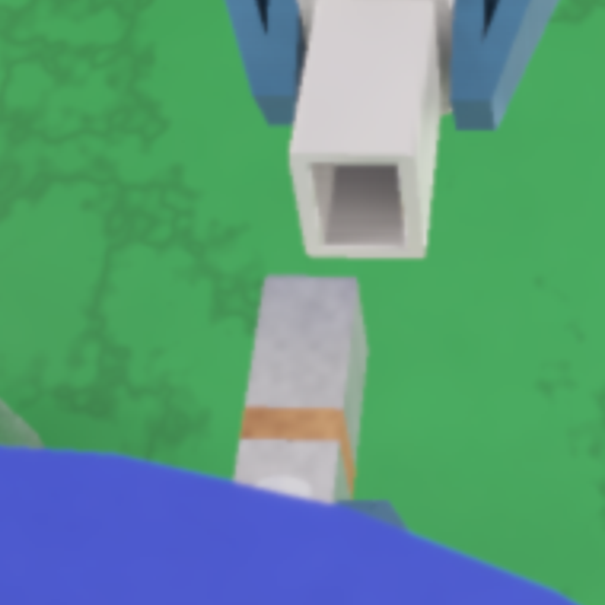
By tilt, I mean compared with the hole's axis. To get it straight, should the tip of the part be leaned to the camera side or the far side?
Lean it 5.6° to the far side.

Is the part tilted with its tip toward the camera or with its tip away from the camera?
It's tilted 5.6° with its tip toward the camera.

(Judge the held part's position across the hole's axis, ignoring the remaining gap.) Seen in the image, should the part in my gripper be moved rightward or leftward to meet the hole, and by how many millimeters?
Rightward, 1.8 mm

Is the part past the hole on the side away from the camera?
No
